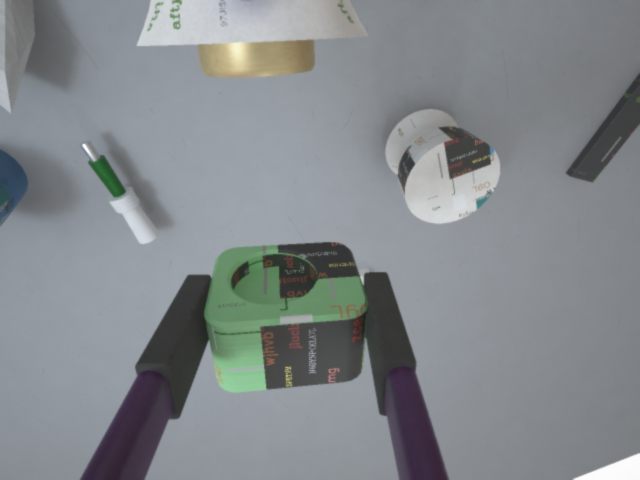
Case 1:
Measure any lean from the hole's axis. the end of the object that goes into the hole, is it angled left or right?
right
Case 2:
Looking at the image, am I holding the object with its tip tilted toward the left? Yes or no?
No
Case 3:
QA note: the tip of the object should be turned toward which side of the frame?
Left
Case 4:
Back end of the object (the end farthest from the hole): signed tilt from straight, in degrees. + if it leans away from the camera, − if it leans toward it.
3°
